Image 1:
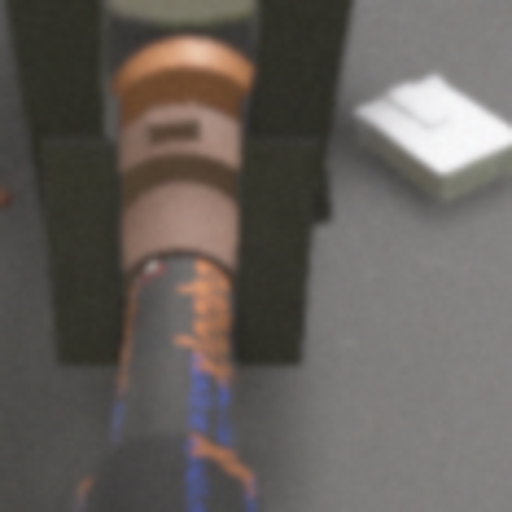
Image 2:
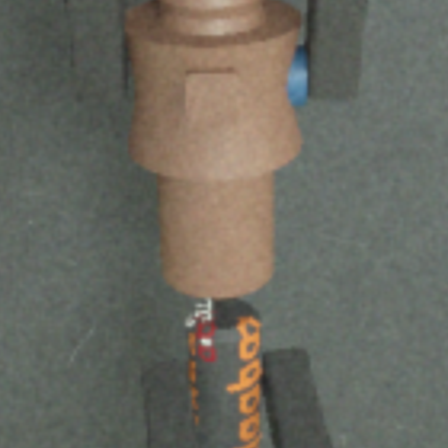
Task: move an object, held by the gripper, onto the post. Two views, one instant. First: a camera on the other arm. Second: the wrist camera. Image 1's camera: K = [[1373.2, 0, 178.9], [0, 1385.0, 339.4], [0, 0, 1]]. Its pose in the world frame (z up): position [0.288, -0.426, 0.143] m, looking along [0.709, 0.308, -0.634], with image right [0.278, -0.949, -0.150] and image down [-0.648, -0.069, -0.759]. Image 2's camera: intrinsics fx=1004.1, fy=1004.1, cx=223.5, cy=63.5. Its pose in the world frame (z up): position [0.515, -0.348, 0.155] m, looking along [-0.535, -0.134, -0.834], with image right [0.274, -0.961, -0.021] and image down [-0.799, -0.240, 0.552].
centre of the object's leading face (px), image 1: (180, 317)
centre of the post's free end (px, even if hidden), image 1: (182, 299)
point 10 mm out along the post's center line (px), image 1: (184, 264)
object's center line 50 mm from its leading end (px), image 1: (185, 173)
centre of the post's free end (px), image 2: (223, 312)
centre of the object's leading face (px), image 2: (217, 268)
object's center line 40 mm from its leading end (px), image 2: (211, 24)
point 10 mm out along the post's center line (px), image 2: (223, 255)
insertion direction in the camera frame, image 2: [0.01, 0.94, 0.34]
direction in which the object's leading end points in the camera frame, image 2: [0.02, 0.94, 0.34]
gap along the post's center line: 5.0 mm
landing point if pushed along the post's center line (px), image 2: (218, 296)
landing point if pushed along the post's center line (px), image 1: (179, 336)
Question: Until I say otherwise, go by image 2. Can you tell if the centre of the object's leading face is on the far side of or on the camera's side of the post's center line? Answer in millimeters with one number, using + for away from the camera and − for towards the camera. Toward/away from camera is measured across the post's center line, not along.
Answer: 4.5
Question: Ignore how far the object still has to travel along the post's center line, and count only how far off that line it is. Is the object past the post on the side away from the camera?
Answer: Yes
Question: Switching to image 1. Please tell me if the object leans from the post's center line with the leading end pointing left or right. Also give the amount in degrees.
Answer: right, 1°
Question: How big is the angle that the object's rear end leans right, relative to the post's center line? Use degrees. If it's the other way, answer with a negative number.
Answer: -1
